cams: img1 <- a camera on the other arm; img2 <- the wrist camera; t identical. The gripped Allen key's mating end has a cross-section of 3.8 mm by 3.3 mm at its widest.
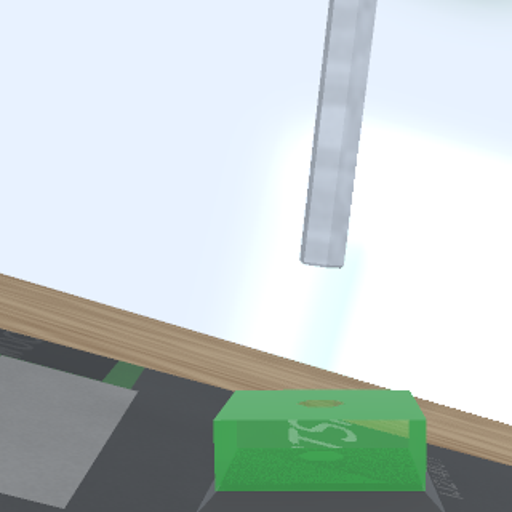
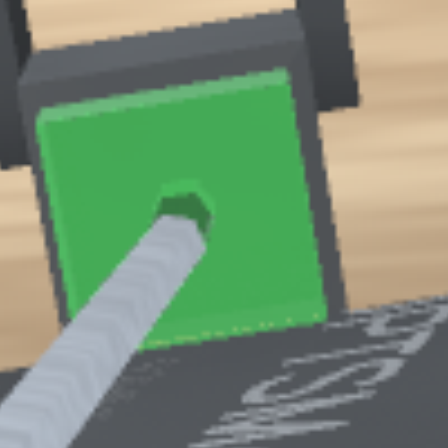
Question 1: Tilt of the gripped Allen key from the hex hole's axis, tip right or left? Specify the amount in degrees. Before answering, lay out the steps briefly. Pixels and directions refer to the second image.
Tip at (175, 243)
30 mm back along its center line: (79, 367)
If it were straight, that would be at (166, 388)
The difference has a component of 87.2 px left
At about 21.46 px/mm, that's 87.2 / 21.46 = 4.1 mm
Its tail end leans asin(4.1 / 30) = 8° that way, so its tip points right
So: right, 8°
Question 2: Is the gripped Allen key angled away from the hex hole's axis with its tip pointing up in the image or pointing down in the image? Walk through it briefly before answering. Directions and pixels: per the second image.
Tip at (175, 243)
30 mm back along its center line: (79, 367)
If it were straight, that would be at (166, 388)
The difference has a component of 18.9 px up in the image
At about 20.72 px/mm, that's 18.9 / 20.72 = 0.9 mm
Its tail end leans asin(0.9 / 30) = 2° that way, so its tip points down in the image
So: down
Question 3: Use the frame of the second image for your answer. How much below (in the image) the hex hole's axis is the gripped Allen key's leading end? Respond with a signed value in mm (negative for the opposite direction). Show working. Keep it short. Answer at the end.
Tip at (175, 243), hex hole at (182, 223)
Gap along the axis ≈ 11.5 mm
Pushed straight in, it lands at (177, 202)
Its miss has a component of 20.3 px up in the image
Scale that way ≈ 15.51 px/mm
Offset = 20.3 / 15.51 = 1.3 mm
So: -1.3
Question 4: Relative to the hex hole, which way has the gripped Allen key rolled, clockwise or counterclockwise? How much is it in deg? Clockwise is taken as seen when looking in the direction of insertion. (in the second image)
clockwise, 17°
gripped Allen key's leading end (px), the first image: (321, 265)
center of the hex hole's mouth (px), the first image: (321, 403)
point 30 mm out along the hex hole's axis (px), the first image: (318, 27)
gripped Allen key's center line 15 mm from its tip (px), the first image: (344, 70)
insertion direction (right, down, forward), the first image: [0.01, 0.99, 0.16]
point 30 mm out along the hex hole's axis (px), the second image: (176, 350)
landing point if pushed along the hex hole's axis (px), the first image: (322, 405)
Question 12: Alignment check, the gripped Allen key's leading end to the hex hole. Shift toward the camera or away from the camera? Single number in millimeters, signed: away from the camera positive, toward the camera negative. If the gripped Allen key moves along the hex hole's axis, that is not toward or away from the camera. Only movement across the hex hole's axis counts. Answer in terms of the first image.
+1.4
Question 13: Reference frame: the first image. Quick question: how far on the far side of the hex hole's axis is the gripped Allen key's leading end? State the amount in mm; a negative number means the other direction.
-1.4
